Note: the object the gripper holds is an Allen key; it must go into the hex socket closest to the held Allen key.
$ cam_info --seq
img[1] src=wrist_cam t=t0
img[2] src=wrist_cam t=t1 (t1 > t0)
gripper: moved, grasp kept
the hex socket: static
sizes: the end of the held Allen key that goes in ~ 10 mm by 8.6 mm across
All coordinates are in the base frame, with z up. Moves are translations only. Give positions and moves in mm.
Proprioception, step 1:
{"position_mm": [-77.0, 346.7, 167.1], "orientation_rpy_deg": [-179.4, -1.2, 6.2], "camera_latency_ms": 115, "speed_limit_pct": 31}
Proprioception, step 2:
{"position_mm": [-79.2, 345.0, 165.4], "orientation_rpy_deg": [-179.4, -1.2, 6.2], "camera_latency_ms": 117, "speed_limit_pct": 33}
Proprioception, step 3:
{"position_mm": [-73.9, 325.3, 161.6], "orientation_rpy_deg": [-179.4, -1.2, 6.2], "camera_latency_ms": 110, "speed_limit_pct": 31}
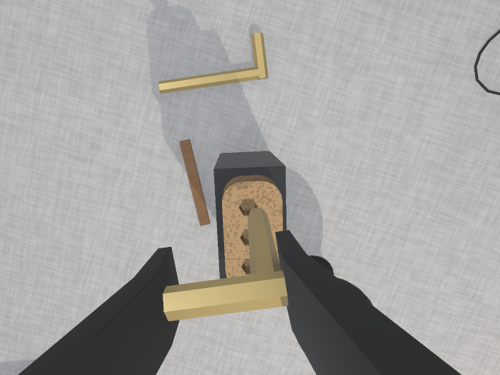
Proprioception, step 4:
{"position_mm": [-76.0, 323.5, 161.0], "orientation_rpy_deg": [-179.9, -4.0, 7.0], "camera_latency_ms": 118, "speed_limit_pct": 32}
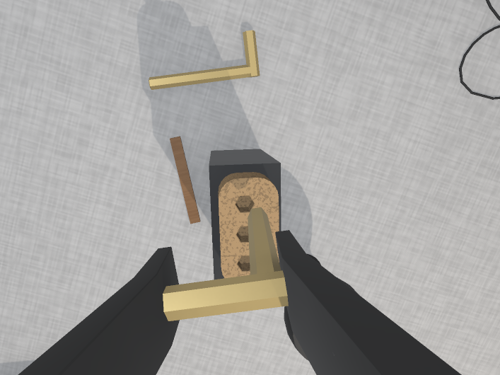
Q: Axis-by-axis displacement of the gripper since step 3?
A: [-2.1, -1.8, -0.6]

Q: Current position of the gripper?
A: [-76.0, 323.5, 161.0]
